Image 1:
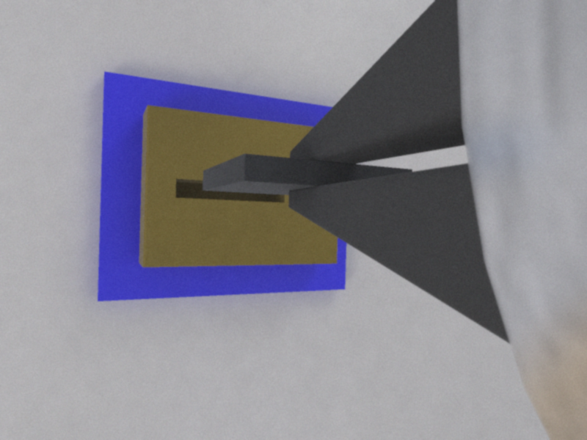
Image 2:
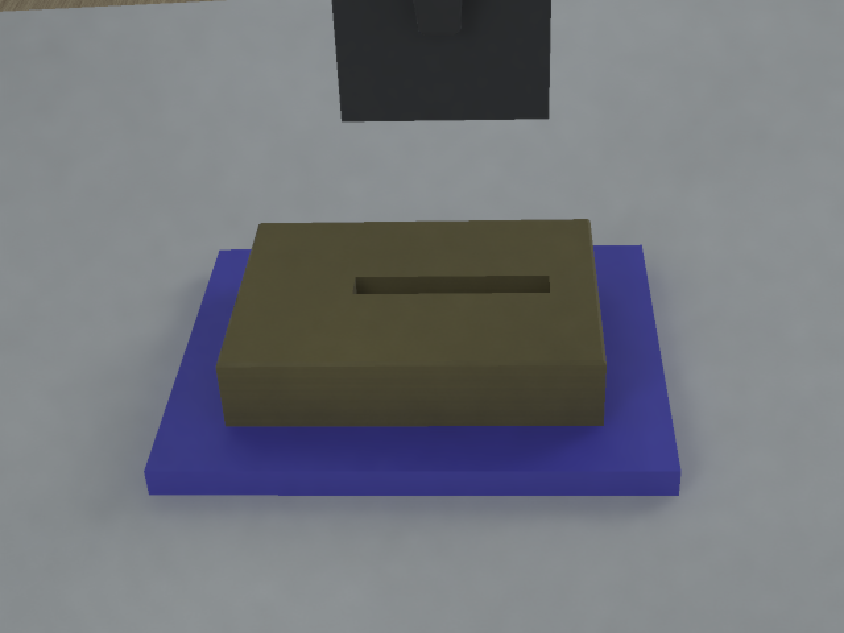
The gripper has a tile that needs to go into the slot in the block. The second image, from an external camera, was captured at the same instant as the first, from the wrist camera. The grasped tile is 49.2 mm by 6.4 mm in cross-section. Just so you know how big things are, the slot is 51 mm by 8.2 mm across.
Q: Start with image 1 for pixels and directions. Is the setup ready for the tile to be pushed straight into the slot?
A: Yes. It's lined up and straight, so guide it straight in.
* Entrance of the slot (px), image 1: [233, 191]
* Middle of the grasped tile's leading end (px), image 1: [272, 185]
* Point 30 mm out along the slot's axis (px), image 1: [255, 187]
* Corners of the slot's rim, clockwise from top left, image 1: [176, 178], [285, 185], [284, 202], [175, 197]
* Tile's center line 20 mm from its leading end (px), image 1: [296, 181]
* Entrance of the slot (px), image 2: [451, 284]
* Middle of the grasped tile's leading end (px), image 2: [445, 115]
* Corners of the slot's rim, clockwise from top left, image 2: [355, 277], [549, 275], [550, 292], [352, 294]
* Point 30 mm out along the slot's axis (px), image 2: [447, 182]
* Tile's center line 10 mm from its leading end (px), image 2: [443, 76]
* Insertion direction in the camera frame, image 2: [0.04, 0.82, 0.57]
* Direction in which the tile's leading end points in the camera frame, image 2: [0.04, 0.82, 0.57]
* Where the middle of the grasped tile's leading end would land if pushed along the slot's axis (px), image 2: [451, 284]
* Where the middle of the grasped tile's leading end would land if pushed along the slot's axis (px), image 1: [233, 191]
